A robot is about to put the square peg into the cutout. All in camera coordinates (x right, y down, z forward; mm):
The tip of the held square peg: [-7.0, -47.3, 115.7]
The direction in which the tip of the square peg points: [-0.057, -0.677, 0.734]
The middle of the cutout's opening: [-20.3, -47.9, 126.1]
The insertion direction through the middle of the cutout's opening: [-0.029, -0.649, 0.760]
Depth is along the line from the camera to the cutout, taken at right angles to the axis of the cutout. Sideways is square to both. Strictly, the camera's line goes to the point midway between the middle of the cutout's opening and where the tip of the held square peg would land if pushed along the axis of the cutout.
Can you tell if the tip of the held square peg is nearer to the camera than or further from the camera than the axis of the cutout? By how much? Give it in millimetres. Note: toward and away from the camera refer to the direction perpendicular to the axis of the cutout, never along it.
9 mm nearer

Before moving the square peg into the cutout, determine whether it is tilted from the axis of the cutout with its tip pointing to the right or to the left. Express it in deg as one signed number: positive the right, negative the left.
-2

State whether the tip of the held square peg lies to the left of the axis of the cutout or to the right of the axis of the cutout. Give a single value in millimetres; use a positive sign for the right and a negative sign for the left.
11

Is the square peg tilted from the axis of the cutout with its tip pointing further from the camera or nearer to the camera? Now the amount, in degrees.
2° nearer
